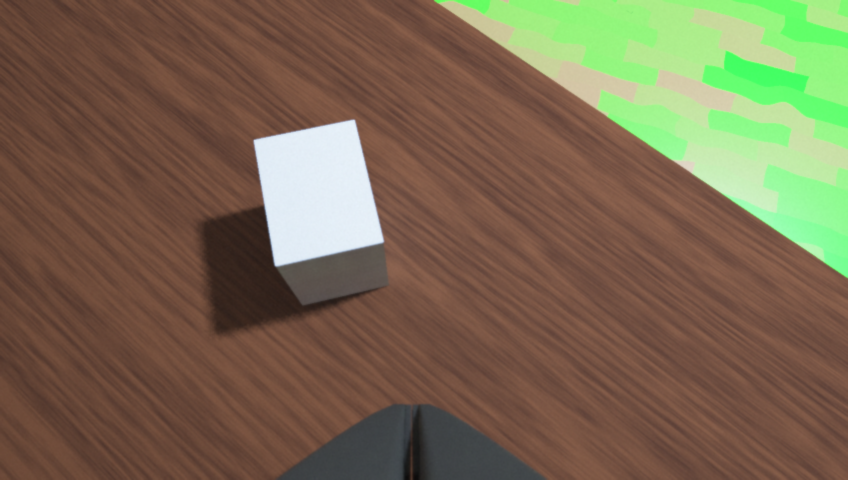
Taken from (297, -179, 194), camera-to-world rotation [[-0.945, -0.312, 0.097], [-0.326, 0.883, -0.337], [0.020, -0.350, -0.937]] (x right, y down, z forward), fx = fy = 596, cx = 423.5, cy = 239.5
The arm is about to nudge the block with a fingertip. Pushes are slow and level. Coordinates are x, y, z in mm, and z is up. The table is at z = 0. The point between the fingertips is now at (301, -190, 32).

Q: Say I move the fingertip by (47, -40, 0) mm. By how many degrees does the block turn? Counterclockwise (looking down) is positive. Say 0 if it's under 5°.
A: -20

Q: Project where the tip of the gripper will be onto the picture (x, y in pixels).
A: (304, 223)

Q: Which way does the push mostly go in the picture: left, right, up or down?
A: up

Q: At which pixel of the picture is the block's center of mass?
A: (326, 218)

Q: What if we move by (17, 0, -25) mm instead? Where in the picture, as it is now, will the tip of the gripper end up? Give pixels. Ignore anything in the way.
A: (358, 399)

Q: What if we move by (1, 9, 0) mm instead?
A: (396, 443)

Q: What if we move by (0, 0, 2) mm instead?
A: (411, 411)

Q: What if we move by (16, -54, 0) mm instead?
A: (421, 214)

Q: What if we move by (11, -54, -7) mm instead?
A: (438, 228)
